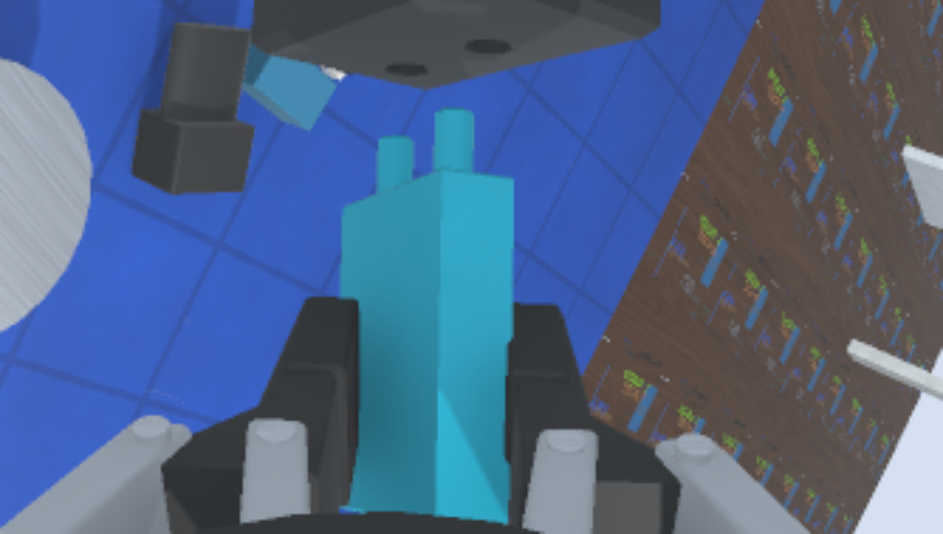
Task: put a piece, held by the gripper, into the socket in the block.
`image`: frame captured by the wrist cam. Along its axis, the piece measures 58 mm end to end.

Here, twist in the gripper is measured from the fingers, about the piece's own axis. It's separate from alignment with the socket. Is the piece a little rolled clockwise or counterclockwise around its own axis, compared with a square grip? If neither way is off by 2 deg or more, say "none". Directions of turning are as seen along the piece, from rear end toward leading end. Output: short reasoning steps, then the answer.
Across its leading end, its midline runs from (407, 122) to (439, 127)
Square in the fingers, that would run from (405, 125) to (441, 125)
So it's rolled about 29° clockwise
So: clockwise

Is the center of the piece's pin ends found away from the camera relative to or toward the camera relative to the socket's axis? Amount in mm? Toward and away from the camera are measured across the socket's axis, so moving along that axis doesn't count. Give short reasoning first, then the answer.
Leading end at (423, 125), socket at (445, 58)
Gap along the axis ≈ 9.5 mm
Pushed straight in, it lands at (426, 64)
Its miss has a component of 6.9 px away from the camera
Scale that way ≈ 1.77 px/mm
Offset = 6.9 / 1.77 = 3.9 mm
So: 3.9 mm away

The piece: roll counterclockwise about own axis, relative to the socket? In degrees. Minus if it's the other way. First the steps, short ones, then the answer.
Across its leading end, its midline runs from (407, 122) to (439, 127)
Matched to the socket, that would run from (409, 122) to (437, 128)
So it's rolled about 11° counterclockwise
So: 11

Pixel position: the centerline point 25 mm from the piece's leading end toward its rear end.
(420, 291)

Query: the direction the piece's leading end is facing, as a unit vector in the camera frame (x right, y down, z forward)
[0.02, -1.00, 0.03]

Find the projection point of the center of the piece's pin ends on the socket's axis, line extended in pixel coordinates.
(443, 120)

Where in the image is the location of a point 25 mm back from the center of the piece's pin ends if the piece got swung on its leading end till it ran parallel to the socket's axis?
(416, 291)
